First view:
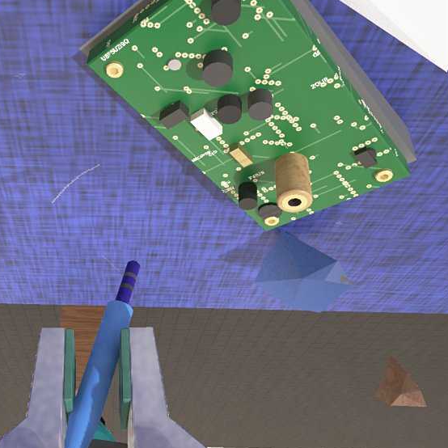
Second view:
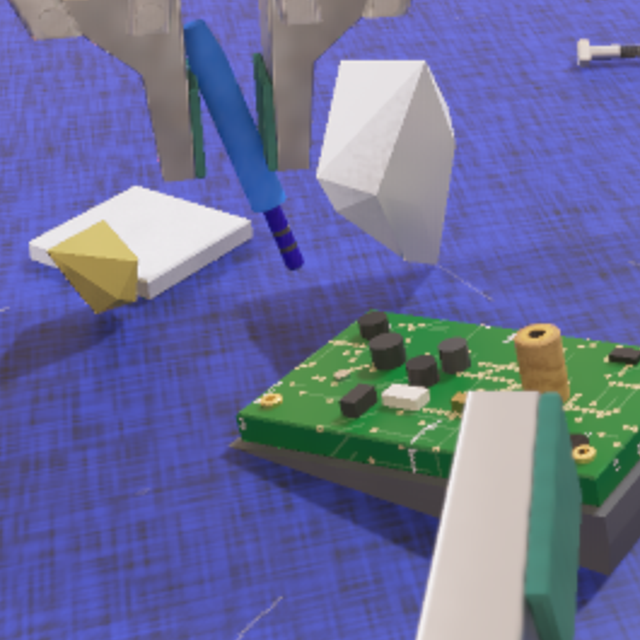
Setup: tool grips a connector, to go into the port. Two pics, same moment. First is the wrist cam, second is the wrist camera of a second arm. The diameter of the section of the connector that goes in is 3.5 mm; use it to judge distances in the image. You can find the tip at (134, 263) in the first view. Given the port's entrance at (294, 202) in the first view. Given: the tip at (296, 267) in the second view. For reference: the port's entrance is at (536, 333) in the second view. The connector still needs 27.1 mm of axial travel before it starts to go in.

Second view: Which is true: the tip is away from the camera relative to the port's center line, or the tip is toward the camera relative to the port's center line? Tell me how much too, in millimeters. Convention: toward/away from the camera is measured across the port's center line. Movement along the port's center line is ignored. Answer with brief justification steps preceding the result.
The second view: tip at (296, 267), port at (536, 333)
The first view: tip at (134, 263), port at (294, 202)
Let g be the gap along the axis, d the offset away from the second view's camera, and s the offset to the right in the second view
s ≈ -42.7 mm
In the second view it looks 20.9 mm out along the axis: 0.89 g + 0.46 d + 0.03 s = 20.9
In the first view it looks 11.6 mm out along the axis: 0.76 g - 0.59 d + 0.26 s = 11.6
Solving: g = 26.9 mm, d = -3.8 mm
=> toward, 3.8 mm
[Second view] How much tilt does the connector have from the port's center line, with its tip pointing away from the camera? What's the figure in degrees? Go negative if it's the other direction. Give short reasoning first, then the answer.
If it were straight, the connector would be seen about 67° from end-on
It's seen about 68° from end-on
Its rear end leans 68 - 67 = 1° away from the camera, so its tip points toward the camera
=> -1
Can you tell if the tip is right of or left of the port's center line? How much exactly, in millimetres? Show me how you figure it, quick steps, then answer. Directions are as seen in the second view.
Tip at (296, 267), port at (536, 333)
Gap along the axis ≈ 27.1 mm
Pushed straight in, it lands at (325, 390)
Its miss has a component of 218.0 px left
Scale that way ≈ 5.1 px/mm
Offset = 218.0 / 5.1 = 42.7 mm
=> left, 42.7 mm
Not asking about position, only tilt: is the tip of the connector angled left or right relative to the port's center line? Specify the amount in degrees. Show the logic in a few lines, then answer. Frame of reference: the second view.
Tip at (296, 267)
50 mm back along its center line: (193, 28)
If it were straight, that would be at (238, 17)
The difference has a component of 46.0 px left
At about 5.84 px/mm, that's 46.0 / 5.84 = 7.9 mm
Its rear end leans asin(7.9 / 50) = 9° that way, so its tip points right
=> right, 9 degrees
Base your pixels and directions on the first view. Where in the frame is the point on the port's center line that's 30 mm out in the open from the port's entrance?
(302, 292)
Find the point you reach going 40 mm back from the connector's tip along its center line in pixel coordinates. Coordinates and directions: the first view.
(88, 406)
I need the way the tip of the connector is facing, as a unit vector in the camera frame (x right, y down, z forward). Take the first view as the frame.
[0.29, -0.76, 0.58]
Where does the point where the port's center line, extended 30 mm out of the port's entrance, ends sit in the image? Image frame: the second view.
(513, 200)
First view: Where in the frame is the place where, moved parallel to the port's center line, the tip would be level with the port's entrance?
(143, 186)
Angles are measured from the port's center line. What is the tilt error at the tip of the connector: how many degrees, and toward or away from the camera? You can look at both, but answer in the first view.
2° away from the camera
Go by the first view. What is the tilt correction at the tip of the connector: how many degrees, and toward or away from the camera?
2° toward the camera
